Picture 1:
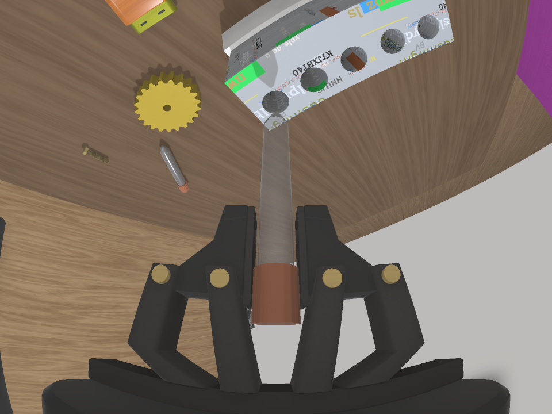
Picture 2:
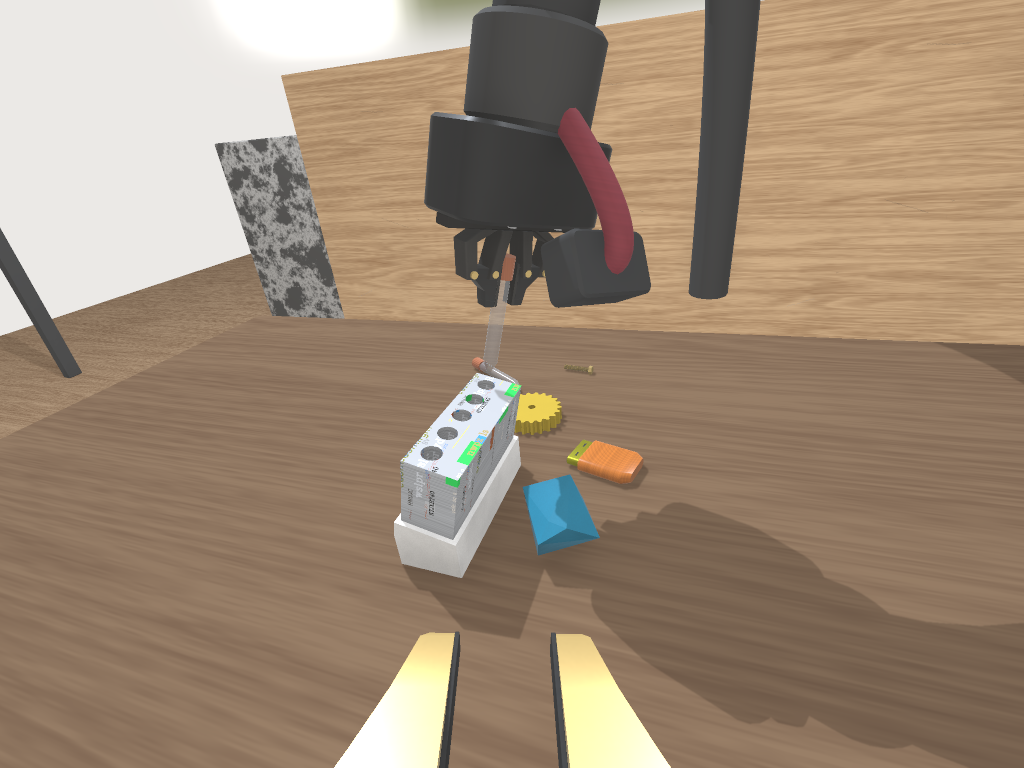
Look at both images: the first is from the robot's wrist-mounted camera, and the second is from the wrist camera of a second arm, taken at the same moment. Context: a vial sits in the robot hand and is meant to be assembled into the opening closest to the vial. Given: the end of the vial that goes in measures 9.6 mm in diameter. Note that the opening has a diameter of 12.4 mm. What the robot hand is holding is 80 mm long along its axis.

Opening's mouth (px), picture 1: (275, 102)
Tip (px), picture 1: (276, 113)
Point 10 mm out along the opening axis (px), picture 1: (278, 113)
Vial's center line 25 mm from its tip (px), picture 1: (276, 155)
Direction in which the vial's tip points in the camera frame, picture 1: [0.00, -0.85, 0.53]
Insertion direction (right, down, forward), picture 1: [-0.09, -0.81, 0.58]
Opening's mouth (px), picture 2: (486, 384)
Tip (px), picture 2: (488, 372)
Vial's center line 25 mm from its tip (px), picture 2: (493, 338)
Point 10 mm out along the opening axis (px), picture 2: (487, 372)
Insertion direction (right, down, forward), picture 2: [-0.12, 0.84, 0.53]
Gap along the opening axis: 10 mm
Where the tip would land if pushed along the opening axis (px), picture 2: (487, 384)
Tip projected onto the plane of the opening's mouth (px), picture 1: (273, 102)

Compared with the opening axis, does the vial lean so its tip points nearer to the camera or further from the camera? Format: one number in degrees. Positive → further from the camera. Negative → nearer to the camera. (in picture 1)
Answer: -3

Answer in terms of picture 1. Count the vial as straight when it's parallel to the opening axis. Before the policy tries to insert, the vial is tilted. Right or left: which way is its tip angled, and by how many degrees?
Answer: Right, 6 degrees

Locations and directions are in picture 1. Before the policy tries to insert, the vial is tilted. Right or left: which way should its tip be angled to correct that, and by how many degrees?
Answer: Left, 6 degrees

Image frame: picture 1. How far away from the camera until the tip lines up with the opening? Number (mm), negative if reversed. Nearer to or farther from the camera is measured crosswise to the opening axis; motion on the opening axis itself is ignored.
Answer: 0

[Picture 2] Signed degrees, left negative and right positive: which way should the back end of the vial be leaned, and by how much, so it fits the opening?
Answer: -2°

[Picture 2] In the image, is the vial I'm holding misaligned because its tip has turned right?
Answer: No
